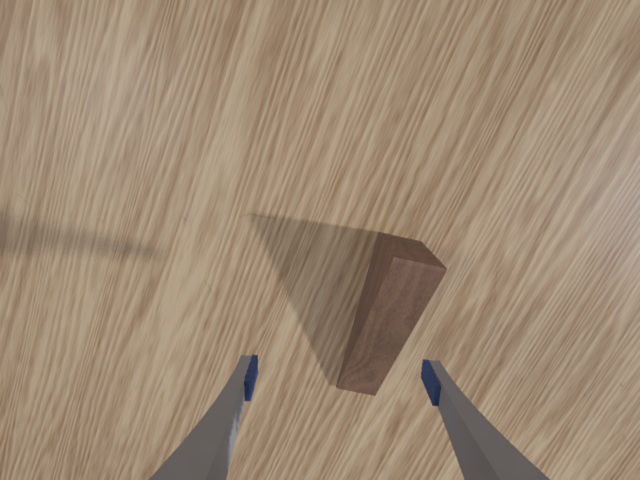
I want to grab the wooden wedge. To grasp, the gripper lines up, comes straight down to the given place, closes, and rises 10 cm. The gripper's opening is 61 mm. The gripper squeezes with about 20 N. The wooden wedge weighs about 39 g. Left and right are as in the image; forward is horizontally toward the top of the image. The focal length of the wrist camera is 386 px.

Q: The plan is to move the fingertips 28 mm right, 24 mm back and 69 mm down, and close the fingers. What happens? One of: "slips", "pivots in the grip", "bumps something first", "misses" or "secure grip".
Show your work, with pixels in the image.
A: Open fingertips: (328, 331) and (436, 334)
Their height above the table: 15 mm
Way in: clear.
The fingers overlap it by 12 mm from their tips.
Width at the pads: 26 mm
Once gripped, the pads press on it about 10° from head-on.
Weight: about 39 g
Center of mass: (387, 306), 17 mm horizontally from the middle of where it's gripped
The pads can hold that.
Answer: secure grip
